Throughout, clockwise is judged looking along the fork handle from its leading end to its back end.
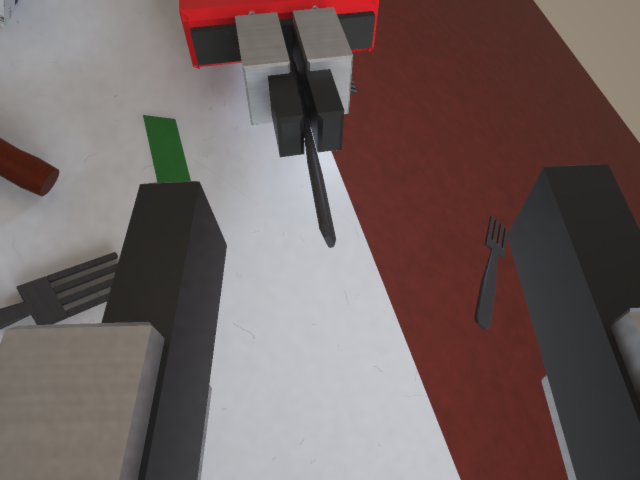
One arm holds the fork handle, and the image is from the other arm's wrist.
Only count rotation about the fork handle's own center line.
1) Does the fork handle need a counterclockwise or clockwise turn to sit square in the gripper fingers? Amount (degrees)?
clockwise, 17 degrees
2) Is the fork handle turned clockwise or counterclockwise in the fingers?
counterclockwise
